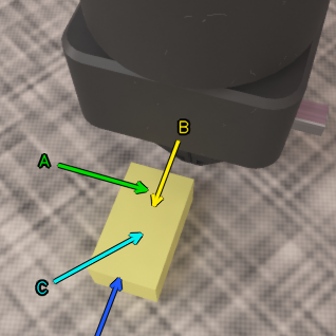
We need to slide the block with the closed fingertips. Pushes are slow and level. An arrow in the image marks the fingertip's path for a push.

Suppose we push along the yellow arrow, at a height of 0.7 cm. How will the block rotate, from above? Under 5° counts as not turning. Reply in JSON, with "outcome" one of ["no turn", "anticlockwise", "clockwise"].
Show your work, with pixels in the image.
The push goes from (178, 141) to (154, 204).
In the image, it goes mostly down.
The center of mass is at (144, 231).
The push's line passes through the center of mass.
Pushing down, through the center of mass, slides it with almost no turn.
Answer: {"outcome": "no turn"}
